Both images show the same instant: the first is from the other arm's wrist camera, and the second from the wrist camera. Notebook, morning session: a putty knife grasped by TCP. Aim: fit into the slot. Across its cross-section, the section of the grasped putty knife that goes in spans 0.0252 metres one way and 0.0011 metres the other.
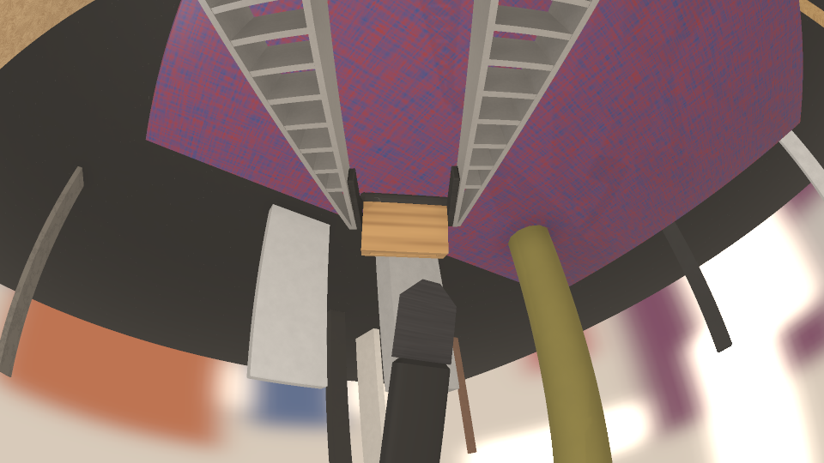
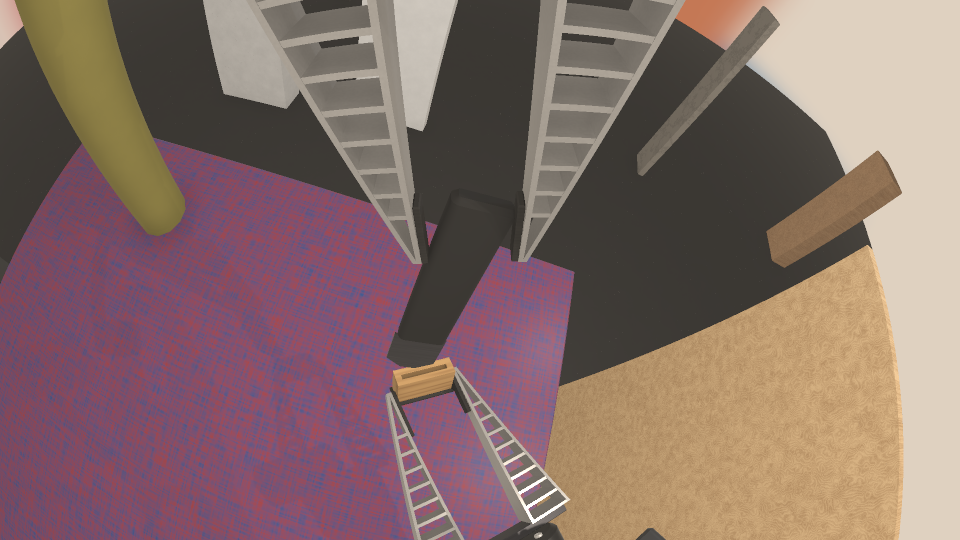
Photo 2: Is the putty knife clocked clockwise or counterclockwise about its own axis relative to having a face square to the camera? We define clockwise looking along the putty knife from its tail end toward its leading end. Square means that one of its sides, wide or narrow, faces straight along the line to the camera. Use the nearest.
Counterclockwise
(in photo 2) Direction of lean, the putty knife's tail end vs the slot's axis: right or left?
Right
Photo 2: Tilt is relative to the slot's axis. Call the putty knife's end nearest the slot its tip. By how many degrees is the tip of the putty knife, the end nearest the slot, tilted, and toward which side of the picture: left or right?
10° to the left
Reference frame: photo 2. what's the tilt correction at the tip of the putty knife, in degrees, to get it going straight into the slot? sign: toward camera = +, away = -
+4°
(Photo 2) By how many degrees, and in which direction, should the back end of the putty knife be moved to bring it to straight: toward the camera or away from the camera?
4°, away from the camera
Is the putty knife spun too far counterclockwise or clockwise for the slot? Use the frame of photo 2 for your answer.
Clockwise
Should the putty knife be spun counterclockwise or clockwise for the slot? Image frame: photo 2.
Counterclockwise
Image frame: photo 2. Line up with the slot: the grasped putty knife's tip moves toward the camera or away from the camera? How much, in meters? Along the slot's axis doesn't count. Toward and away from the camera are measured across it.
Away, 0.005 m
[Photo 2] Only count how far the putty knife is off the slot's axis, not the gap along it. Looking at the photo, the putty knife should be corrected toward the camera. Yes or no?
No
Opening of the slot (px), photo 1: (403, 254)
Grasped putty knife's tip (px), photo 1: (431, 281)
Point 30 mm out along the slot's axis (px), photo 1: (402, 329)
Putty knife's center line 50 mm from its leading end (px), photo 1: (416, 407)
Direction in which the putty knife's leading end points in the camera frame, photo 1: [0.11, -0.90, 0.41]
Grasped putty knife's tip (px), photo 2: (407, 366)
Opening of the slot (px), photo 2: (424, 371)
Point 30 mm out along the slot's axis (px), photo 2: (428, 340)
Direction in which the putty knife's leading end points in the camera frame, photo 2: [-0.36, 0.63, 0.69]
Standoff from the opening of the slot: 0.011 m
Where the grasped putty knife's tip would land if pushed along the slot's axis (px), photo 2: (406, 376)
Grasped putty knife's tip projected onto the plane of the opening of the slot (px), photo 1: (431, 255)
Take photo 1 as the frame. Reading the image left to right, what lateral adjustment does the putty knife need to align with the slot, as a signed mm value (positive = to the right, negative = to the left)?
-11 mm
